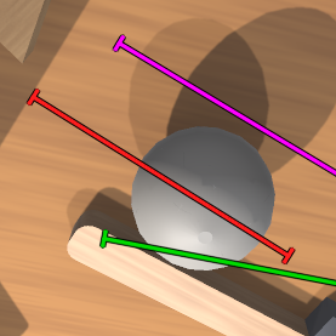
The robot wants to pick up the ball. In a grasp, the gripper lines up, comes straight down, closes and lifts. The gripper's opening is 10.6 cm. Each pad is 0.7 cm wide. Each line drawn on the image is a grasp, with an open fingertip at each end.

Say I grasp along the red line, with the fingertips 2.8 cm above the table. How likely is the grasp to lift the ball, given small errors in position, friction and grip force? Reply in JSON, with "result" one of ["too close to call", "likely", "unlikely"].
{"result": "likely"}
